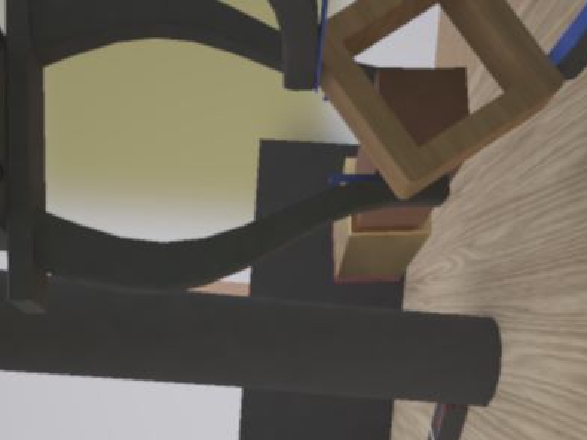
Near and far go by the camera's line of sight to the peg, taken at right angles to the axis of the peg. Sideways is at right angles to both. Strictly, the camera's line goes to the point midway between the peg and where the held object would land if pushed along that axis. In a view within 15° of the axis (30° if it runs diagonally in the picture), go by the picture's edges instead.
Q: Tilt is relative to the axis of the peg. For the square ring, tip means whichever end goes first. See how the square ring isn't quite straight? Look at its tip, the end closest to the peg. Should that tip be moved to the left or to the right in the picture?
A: Right
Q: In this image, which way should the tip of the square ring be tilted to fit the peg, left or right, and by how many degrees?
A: Right, 2 degrees
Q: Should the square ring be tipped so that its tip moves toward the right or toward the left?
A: Its tip should move toward the right.
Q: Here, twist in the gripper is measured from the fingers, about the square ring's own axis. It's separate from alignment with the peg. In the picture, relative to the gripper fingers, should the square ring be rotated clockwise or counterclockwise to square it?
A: It should be rotated clockwise.
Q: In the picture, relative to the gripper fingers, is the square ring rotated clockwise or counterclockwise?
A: It's rotated counterclockwise.
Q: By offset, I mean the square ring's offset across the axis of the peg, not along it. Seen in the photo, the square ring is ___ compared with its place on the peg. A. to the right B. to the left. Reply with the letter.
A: B
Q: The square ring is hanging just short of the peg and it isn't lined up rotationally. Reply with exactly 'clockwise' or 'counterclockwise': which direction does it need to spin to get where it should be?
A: clockwise
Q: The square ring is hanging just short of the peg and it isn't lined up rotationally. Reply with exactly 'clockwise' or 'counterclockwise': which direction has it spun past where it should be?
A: counterclockwise
